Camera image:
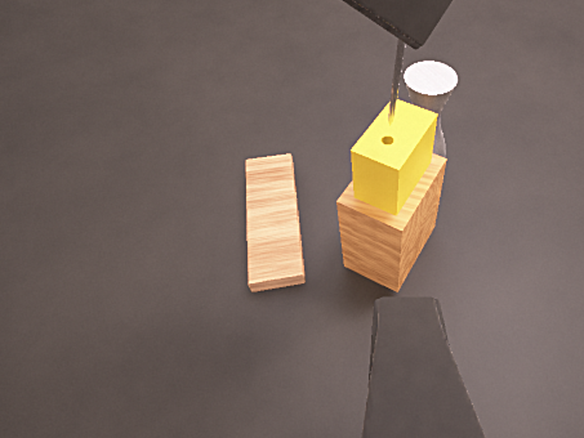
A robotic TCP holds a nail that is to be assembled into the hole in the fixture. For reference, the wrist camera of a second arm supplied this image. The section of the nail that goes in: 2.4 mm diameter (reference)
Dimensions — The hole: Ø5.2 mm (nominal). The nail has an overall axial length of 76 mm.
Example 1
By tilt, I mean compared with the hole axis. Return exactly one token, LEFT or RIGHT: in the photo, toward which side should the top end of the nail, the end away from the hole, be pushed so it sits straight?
LEFT
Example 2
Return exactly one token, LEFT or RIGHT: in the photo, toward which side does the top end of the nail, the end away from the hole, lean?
RIGHT
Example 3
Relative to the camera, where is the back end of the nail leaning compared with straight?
Toward the camera
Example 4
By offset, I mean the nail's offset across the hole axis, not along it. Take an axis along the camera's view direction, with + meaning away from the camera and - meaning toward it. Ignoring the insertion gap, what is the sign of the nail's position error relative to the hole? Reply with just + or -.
-
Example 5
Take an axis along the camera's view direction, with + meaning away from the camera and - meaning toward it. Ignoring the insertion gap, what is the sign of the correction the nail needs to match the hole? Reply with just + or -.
+
